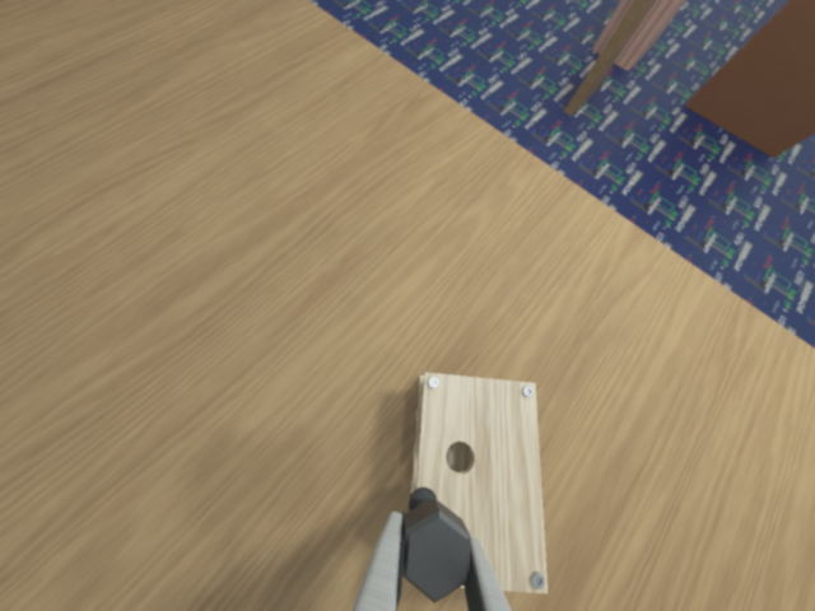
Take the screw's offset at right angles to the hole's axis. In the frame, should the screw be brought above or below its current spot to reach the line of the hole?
Above
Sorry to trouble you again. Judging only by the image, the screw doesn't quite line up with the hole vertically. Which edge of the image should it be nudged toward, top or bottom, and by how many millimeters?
Top, 21.2 mm
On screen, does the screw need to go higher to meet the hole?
Yes
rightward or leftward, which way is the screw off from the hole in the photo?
leftward
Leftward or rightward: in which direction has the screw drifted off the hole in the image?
Leftward
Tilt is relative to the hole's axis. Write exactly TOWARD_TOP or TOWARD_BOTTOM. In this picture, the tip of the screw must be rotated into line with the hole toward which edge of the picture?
TOWARD_BOTTOM
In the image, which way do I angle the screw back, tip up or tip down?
Tip down
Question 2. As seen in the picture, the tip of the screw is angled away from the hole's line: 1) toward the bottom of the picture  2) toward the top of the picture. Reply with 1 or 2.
2
